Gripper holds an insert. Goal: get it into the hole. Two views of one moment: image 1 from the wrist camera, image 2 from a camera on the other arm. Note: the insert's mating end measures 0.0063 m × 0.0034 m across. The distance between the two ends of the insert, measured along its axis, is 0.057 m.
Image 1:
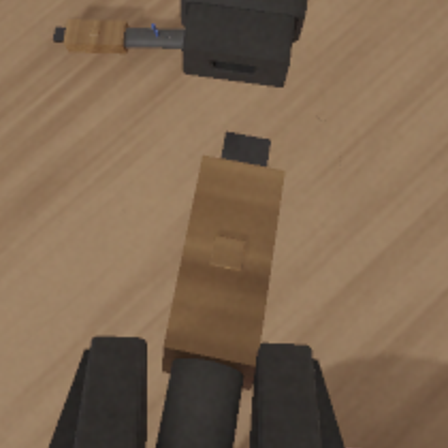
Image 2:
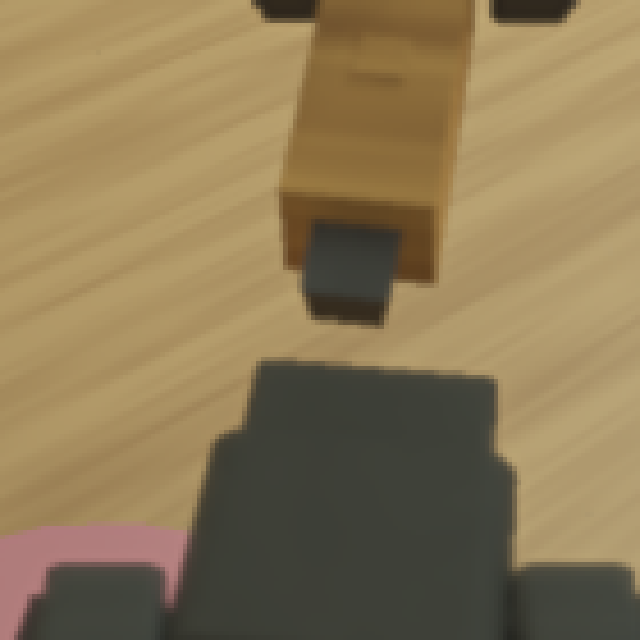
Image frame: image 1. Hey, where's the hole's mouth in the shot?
(234, 68)

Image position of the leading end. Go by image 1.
(247, 141)

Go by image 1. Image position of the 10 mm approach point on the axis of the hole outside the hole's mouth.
(225, 136)

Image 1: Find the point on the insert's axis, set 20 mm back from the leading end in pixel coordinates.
(223, 279)

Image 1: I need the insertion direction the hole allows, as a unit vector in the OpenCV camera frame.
[0.15, -0.91, 0.40]

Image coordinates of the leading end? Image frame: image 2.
(345, 310)

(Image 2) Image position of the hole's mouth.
(375, 441)

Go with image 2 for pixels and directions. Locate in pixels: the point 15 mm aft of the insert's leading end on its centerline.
(377, 136)

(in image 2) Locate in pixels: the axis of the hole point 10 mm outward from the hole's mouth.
(391, 336)

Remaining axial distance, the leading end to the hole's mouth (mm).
10.6 mm

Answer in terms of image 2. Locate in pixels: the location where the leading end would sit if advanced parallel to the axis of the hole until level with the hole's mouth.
(325, 420)

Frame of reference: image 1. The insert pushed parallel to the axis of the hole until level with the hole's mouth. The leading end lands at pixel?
(256, 68)

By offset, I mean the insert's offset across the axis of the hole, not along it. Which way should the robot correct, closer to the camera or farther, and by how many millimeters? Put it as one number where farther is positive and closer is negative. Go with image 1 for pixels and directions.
+1.4 mm

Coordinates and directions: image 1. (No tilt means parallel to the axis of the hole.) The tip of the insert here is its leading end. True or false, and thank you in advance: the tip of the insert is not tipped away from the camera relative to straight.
False

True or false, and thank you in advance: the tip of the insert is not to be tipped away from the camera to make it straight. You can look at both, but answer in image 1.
True

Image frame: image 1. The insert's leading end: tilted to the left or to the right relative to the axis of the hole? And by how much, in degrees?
2° right

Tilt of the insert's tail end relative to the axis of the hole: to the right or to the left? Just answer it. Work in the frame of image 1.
Left
